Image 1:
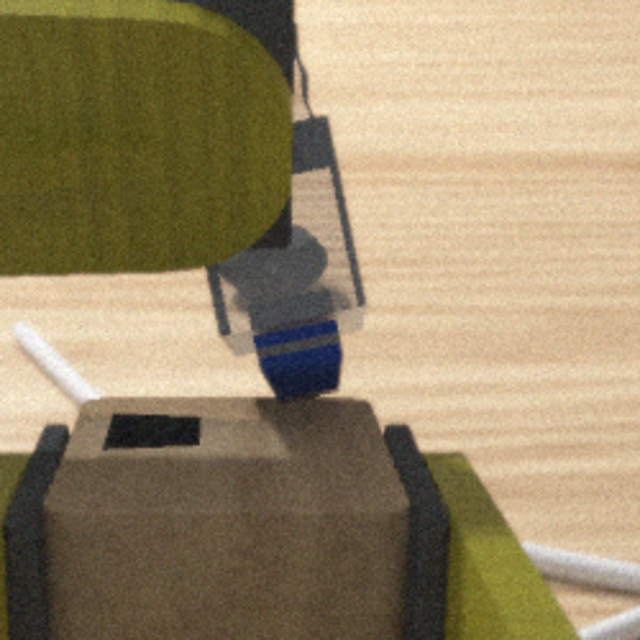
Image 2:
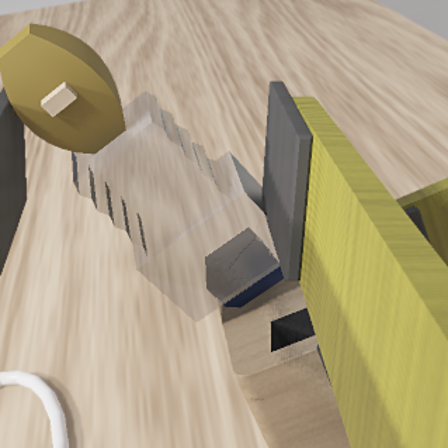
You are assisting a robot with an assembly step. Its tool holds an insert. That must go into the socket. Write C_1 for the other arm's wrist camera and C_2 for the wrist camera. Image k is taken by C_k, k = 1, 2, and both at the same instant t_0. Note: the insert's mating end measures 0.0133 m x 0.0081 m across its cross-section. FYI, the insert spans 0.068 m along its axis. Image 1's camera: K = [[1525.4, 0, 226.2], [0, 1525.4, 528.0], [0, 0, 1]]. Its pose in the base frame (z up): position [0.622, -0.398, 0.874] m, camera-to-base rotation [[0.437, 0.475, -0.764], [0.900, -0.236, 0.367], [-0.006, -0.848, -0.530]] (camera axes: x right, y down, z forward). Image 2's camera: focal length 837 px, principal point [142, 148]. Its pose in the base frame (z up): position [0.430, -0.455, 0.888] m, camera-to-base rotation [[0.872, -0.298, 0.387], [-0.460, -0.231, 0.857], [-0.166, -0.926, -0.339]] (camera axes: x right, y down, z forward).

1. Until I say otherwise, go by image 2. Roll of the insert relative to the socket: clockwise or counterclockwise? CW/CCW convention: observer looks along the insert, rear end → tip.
clockwise
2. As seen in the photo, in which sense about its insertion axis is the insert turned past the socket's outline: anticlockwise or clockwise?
clockwise
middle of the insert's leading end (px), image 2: [258, 283]
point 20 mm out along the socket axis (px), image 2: [264, 229]
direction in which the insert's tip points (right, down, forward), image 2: [0.63, 0.63, 0.46]
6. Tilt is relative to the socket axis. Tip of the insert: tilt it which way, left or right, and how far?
17° to the left
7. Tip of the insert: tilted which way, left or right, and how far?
17° to the right
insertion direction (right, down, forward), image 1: [0.00, 0.95, 0.31]
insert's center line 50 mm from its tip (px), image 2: [88, 115]
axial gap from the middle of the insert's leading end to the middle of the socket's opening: 2.2 mm
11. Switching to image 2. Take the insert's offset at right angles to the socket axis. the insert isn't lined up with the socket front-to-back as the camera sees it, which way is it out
back, away from the camera
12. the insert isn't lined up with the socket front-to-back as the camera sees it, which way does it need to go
forward, toward the camera
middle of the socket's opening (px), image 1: [154, 430]
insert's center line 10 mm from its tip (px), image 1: [288, 296]
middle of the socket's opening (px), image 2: [304, 323]
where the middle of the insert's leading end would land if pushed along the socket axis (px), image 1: [308, 417]
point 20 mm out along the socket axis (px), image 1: [151, 219]
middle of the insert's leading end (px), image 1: [309, 396]
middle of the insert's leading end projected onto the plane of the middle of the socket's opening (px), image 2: [262, 292]
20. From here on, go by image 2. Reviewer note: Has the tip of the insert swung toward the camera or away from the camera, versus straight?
The tip has swung 12° away from the camera.
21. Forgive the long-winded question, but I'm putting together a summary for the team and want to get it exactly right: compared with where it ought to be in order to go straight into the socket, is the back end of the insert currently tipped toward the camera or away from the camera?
Toward
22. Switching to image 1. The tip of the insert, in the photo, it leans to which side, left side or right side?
right
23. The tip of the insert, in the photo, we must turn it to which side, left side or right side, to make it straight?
left
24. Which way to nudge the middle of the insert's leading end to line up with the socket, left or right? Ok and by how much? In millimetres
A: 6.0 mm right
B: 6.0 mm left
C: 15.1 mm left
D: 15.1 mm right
C
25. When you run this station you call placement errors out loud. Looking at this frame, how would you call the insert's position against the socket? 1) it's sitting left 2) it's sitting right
2
